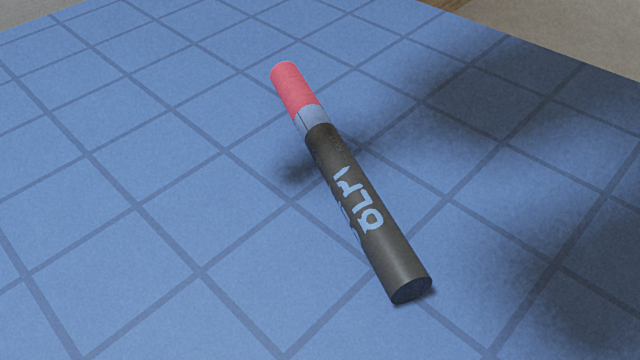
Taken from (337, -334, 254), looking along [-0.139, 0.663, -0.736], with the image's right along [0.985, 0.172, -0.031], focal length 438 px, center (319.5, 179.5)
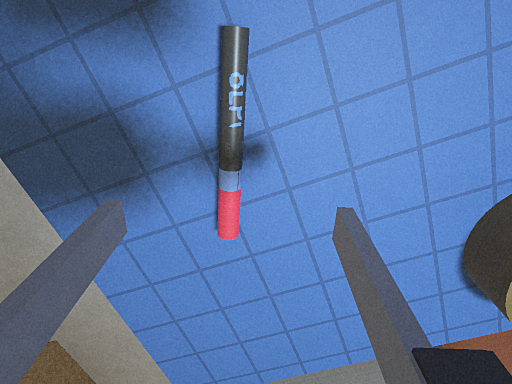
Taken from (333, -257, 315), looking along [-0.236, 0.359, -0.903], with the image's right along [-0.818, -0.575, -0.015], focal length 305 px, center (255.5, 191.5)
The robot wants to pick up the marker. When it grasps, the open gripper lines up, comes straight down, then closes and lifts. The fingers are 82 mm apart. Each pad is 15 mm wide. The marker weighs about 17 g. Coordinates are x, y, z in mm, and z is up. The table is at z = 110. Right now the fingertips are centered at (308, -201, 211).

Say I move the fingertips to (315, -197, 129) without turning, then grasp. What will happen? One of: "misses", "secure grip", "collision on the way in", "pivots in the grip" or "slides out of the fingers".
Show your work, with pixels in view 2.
Open fingertips: (164, 148) and (293, 153)
Their height above the table: 19 mm
Way in: clear.
Between the pads: nothing. They close 3 mm short of it.
Answer: misses
